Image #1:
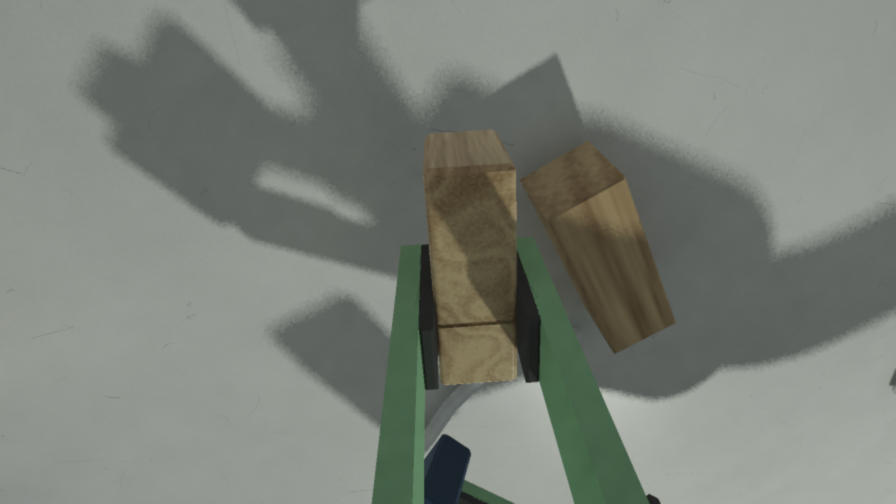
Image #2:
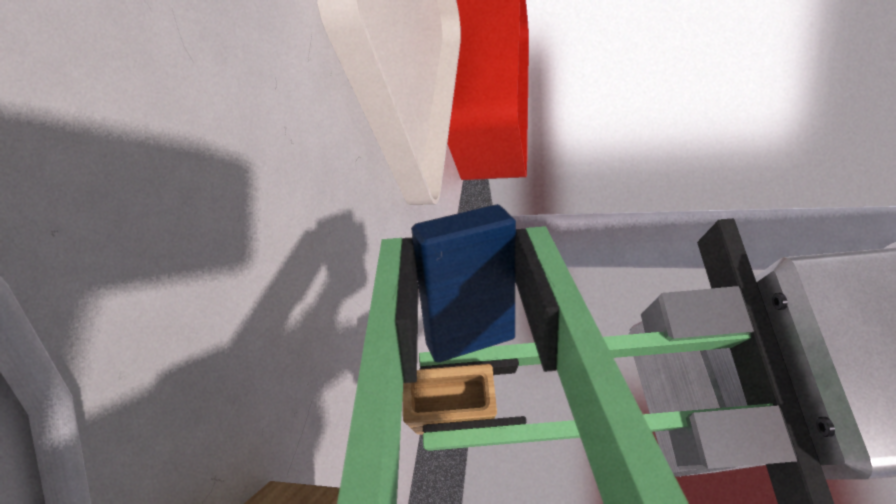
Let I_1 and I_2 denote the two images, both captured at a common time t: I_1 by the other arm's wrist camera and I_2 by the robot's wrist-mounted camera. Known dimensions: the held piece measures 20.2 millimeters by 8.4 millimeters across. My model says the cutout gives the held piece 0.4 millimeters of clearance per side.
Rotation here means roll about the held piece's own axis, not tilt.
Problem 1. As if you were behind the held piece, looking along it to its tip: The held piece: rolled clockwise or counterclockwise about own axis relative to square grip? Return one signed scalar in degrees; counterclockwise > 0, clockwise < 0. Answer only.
17
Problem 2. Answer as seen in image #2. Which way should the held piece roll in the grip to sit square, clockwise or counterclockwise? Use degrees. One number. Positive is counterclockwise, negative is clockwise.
-17
